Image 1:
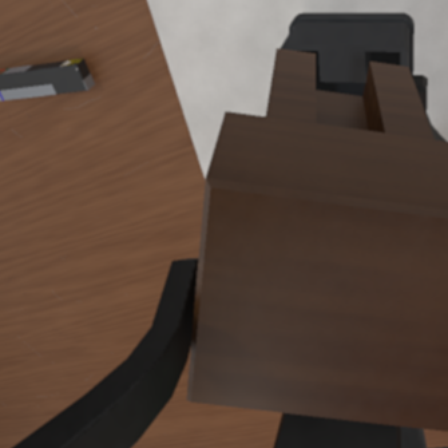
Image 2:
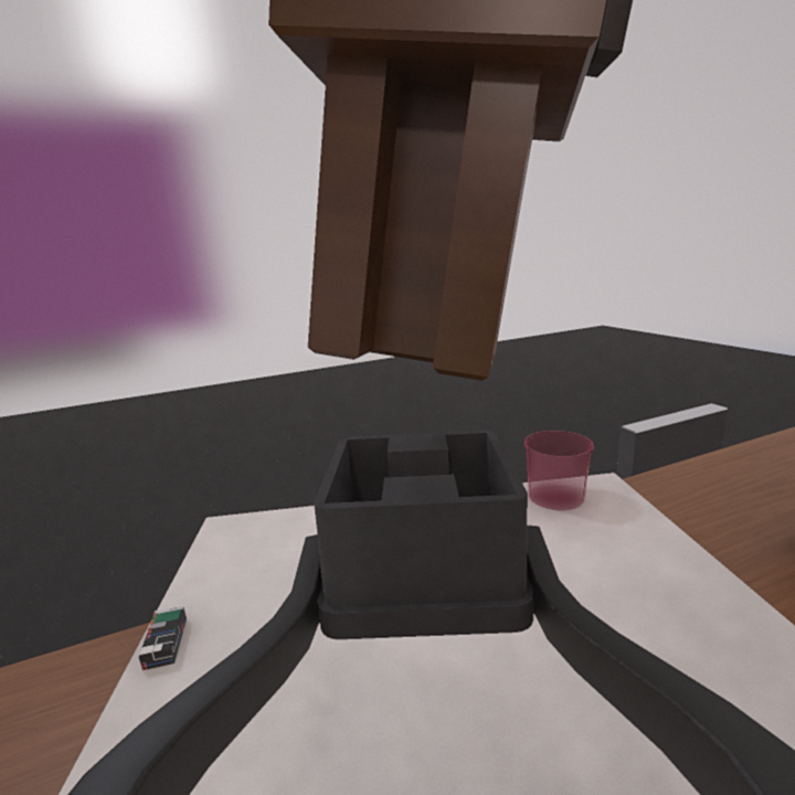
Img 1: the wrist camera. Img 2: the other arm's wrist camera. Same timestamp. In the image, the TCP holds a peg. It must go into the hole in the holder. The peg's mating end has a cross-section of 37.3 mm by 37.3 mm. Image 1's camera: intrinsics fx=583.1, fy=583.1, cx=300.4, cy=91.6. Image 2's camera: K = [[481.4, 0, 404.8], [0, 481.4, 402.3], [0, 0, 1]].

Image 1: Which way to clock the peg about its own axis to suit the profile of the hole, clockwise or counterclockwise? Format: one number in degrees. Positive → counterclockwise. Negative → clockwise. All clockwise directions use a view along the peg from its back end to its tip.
12

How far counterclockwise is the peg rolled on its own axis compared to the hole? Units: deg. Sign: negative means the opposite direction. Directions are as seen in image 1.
-12

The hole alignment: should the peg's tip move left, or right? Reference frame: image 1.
Right

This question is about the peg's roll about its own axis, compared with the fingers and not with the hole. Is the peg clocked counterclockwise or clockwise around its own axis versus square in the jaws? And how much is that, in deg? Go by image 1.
Clockwise, 12°

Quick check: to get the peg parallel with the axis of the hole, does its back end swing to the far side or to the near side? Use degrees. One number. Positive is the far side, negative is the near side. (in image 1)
3

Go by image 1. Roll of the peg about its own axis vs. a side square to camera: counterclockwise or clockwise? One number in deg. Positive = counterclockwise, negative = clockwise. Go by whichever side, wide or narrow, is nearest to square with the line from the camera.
-12

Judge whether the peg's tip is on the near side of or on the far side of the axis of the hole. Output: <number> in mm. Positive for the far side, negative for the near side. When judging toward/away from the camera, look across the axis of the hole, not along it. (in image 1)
-8

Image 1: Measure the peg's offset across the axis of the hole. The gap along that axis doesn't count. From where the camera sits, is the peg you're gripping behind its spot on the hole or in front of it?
In front

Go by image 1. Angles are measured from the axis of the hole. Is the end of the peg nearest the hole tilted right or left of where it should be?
left

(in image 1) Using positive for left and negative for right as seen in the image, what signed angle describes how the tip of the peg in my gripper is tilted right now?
10°
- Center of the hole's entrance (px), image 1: [343, 103]
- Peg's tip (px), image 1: [331, 114]
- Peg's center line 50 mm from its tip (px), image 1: [337, 222]
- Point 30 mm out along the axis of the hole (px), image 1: [329, 149]
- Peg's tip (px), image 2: [412, 354]
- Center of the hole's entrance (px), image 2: [418, 462]
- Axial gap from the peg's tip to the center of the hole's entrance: 24 mm
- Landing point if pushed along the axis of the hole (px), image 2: [417, 449]
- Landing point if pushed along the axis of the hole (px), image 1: [342, 80]

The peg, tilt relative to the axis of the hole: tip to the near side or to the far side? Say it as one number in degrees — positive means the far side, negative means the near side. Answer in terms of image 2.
0

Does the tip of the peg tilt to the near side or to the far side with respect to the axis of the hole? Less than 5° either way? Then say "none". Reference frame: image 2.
none
